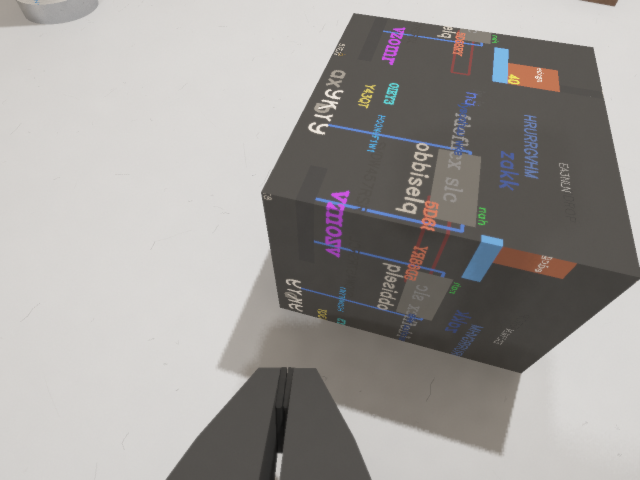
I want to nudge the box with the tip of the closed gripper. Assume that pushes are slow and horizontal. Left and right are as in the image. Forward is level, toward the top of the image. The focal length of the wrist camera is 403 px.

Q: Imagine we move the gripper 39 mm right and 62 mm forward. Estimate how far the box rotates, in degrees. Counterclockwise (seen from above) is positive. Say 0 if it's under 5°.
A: 0
